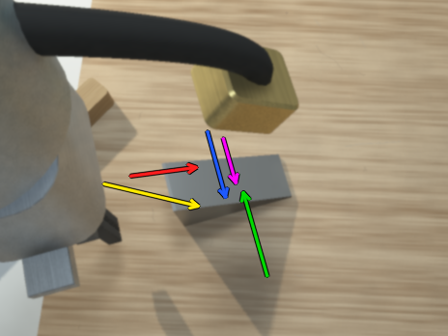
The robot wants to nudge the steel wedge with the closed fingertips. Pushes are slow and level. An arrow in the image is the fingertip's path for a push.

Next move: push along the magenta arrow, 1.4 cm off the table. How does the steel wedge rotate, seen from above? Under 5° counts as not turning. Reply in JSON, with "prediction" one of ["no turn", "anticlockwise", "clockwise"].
{"prediction": "clockwise"}
